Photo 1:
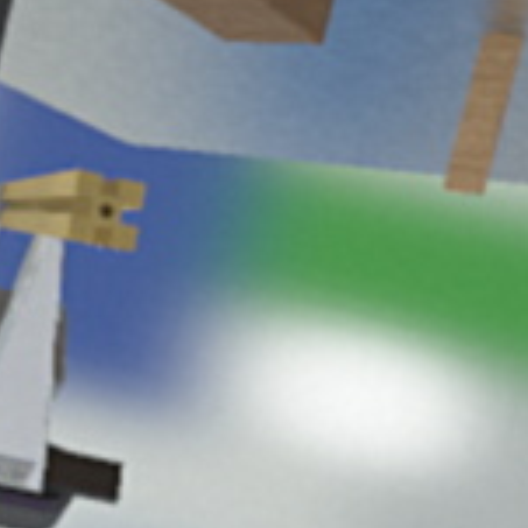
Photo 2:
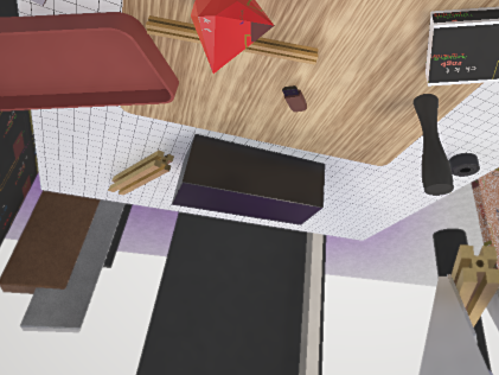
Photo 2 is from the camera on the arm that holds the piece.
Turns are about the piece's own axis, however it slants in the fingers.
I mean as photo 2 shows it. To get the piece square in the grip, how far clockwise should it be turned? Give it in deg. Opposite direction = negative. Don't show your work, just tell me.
-5
